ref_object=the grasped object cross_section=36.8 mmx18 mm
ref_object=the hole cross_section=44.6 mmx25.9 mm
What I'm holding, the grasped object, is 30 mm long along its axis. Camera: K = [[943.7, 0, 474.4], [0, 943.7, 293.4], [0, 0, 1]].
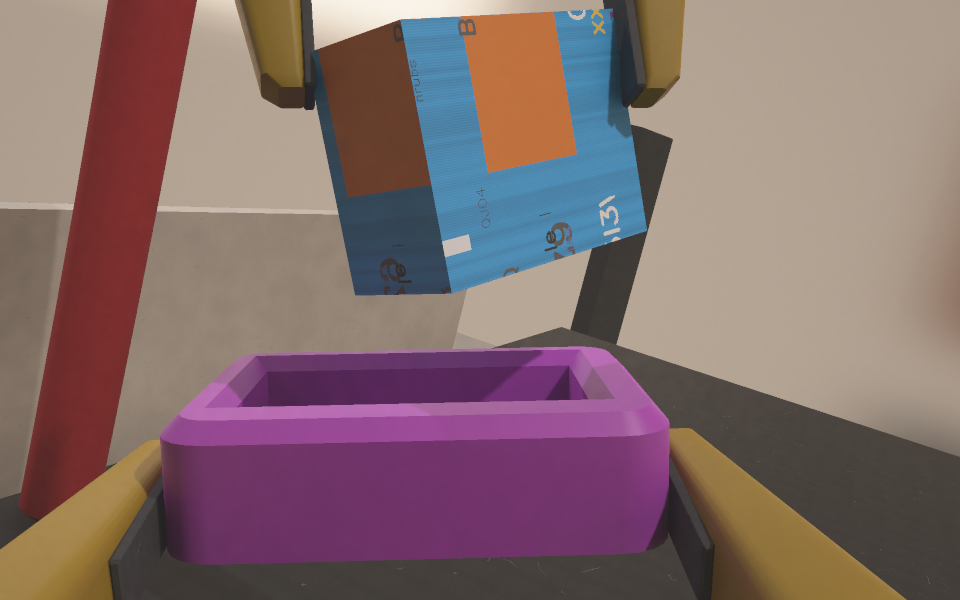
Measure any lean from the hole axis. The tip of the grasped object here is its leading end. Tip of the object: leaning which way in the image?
Right

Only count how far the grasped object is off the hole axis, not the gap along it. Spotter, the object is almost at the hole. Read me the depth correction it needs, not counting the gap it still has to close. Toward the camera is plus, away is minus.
-1.8 mm

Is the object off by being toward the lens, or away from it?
Toward the lens, 1.8 mm.

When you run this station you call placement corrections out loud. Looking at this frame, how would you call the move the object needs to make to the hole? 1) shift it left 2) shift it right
1

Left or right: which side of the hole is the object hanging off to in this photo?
right

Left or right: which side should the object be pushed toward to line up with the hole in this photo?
left
